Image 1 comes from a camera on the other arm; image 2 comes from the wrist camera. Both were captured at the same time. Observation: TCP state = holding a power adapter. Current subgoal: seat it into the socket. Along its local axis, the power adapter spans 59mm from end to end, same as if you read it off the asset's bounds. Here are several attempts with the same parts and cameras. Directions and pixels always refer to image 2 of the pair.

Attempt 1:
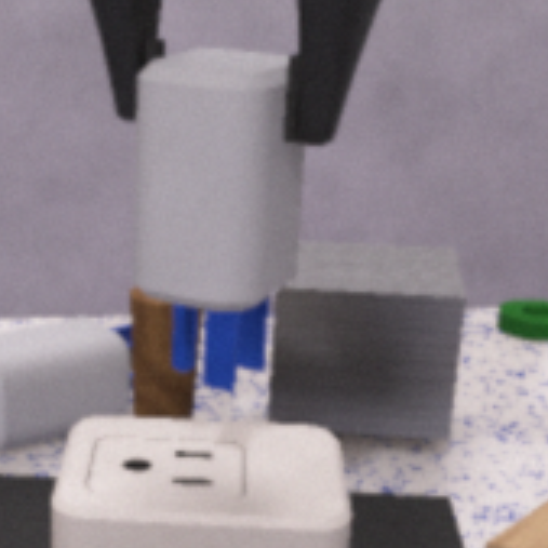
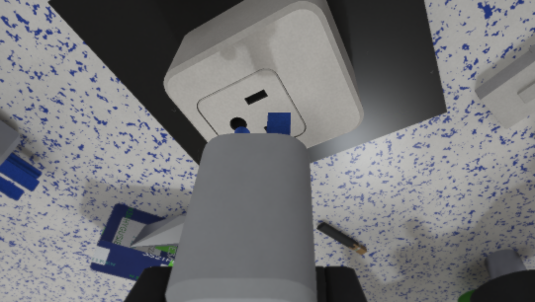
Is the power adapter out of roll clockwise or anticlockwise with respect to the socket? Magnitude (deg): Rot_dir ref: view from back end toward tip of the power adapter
27° clockwise

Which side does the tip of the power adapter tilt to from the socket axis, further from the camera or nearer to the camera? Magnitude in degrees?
0°

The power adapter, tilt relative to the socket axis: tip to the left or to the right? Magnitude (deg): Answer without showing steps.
0°
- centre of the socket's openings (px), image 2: (252, 118)
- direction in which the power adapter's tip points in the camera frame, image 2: [0.00, -0.74, 0.67]

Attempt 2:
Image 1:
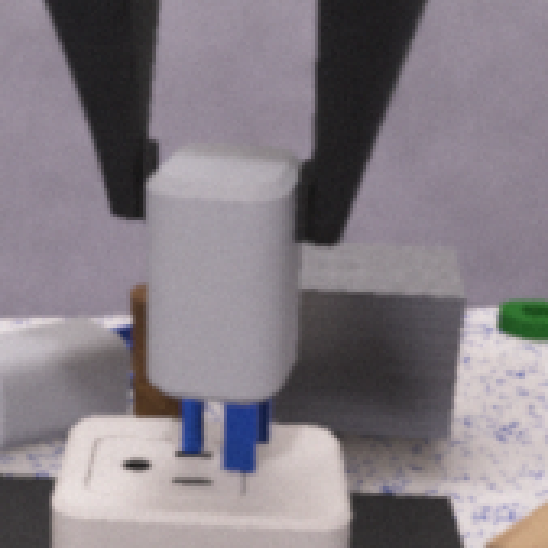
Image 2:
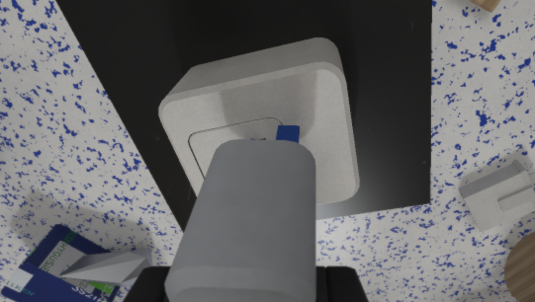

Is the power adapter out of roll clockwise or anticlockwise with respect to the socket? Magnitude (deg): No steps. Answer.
13° clockwise

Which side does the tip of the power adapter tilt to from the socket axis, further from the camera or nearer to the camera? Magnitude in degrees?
5° nearer
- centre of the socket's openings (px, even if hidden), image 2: (245, 164)
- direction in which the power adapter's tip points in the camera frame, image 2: [0.05, -0.67, 0.74]

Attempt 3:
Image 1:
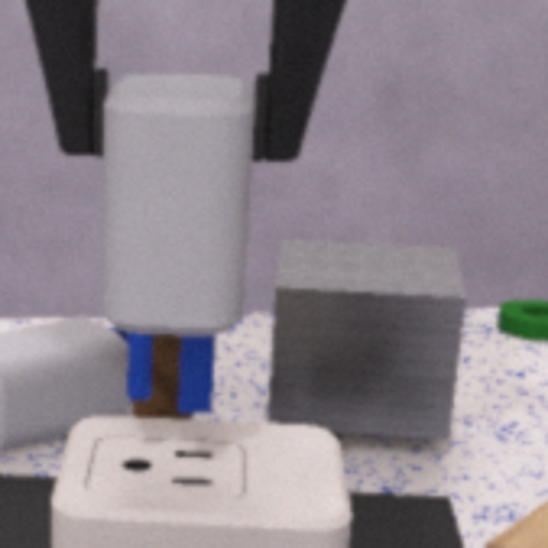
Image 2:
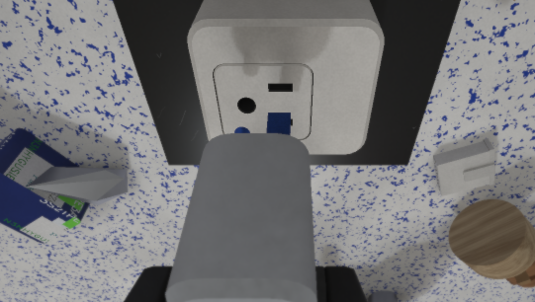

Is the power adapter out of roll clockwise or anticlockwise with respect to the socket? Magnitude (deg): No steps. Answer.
0°

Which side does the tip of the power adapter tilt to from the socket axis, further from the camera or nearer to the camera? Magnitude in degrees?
0°

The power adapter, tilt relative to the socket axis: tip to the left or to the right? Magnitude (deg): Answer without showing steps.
0°
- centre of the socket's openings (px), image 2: (264, 105)
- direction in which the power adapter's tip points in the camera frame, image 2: [0.00, -0.74, 0.67]

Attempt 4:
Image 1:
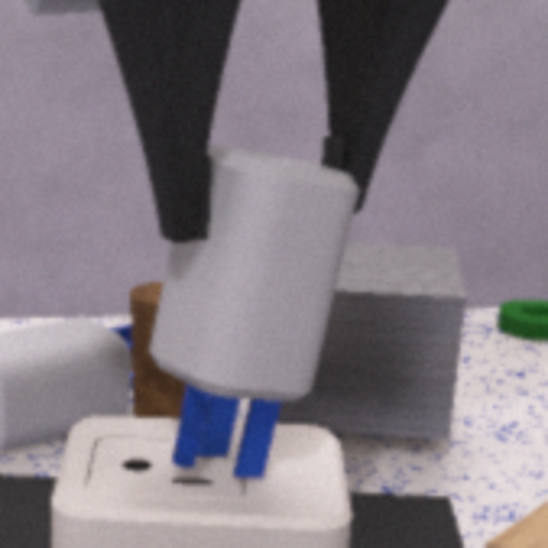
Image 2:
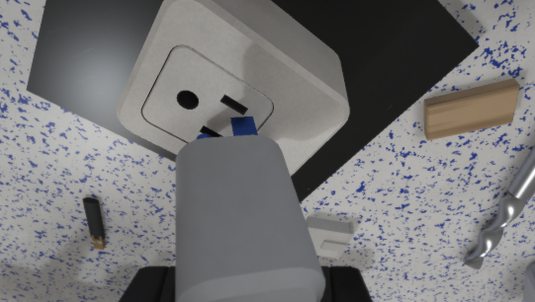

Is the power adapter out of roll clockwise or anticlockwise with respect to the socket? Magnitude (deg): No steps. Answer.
32° anticlockwise

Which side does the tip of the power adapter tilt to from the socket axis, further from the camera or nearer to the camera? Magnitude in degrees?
6° further

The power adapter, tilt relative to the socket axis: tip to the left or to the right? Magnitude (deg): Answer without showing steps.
12° left
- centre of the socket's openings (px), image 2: (207, 111)
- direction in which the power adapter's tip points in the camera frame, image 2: [-0.22, -0.70, 0.68]

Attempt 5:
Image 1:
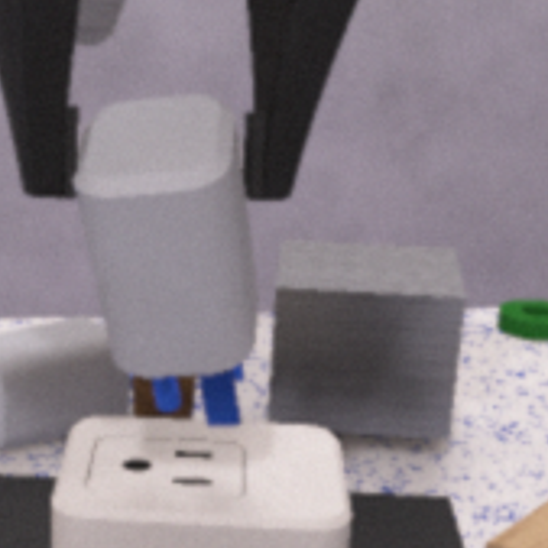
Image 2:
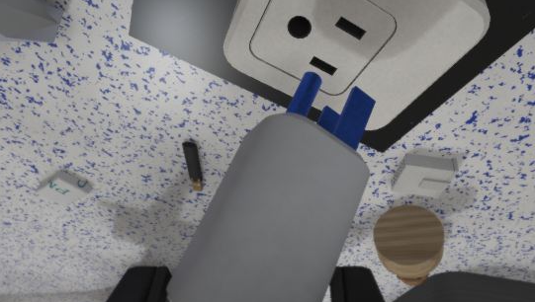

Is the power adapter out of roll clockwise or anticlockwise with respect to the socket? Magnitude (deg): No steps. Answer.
4° clockwise

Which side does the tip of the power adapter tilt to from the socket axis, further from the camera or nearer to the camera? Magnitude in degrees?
13° nearer

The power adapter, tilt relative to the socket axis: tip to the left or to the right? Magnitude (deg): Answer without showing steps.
18° right
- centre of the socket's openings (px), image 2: (319, 38)
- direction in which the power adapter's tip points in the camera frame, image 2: [0.38, -0.88, 0.29]

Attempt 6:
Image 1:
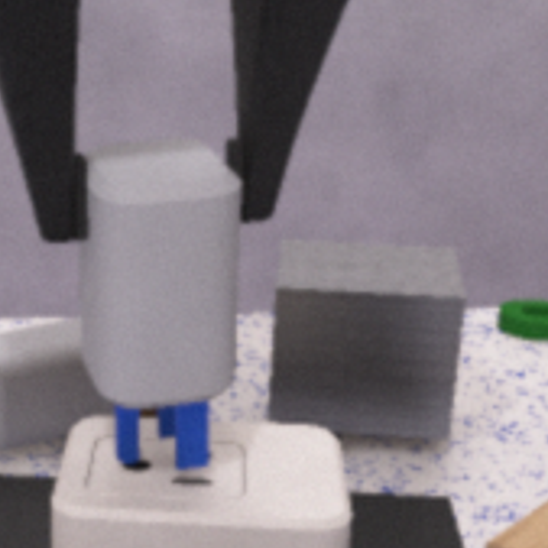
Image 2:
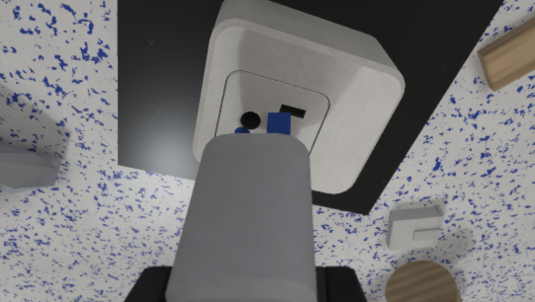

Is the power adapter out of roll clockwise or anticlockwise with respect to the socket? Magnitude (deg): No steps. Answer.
18° anticlockwise

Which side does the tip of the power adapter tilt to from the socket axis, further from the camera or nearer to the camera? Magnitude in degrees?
5° nearer

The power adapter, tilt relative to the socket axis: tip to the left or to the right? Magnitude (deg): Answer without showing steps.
3° right
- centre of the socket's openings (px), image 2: (269, 125)
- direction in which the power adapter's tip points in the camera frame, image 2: [0.00, -0.74, 0.67]
